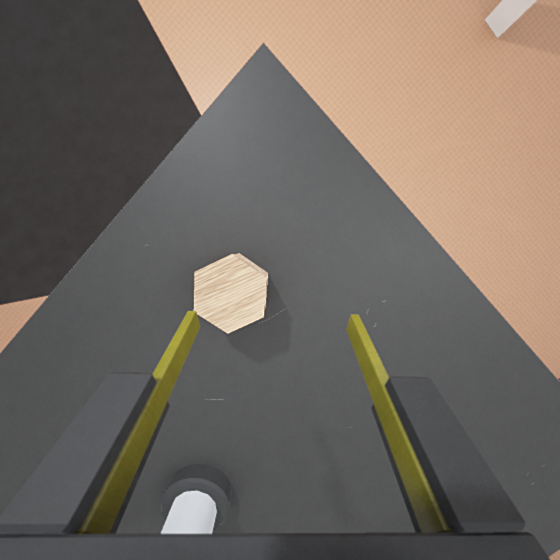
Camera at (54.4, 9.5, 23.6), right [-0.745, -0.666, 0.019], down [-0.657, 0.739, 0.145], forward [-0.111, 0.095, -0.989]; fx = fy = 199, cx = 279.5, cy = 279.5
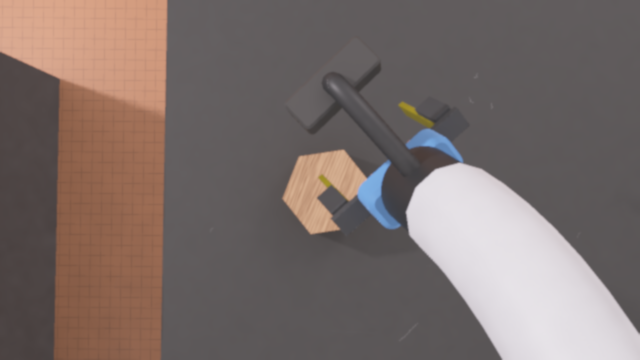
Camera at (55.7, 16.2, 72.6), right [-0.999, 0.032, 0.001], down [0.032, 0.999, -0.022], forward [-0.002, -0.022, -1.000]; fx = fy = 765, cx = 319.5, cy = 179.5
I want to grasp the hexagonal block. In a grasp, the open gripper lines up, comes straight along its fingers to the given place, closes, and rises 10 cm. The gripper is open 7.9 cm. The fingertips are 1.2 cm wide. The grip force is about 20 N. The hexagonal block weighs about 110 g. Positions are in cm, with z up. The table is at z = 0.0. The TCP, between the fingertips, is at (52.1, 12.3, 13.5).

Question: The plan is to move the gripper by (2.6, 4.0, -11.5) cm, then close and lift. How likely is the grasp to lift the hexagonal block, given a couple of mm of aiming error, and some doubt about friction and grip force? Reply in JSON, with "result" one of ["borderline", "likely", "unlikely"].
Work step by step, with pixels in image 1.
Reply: Open fingertips: (197, 295) and (269, 296)
Their height above the table: 2.0 cm
Way in: clear.
The fingers overlap it by 2.8 cm from their tips.
Width at the pads: 7.0 cm
Once gripped, the pads press on it head-on.
Weight: about 110 g
Center of mass: (234, 290)
The pads can hold that.
Answer: {"result": "likely"}

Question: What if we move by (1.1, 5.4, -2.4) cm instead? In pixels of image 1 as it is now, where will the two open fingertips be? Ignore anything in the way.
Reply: (149, 355) and (267, 357)

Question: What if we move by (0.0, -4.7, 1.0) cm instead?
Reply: (255, 251) and (427, 256)

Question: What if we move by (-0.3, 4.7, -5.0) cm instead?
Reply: (189, 341) and (288, 343)

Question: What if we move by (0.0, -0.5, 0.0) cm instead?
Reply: (205, 311) and (354, 314)
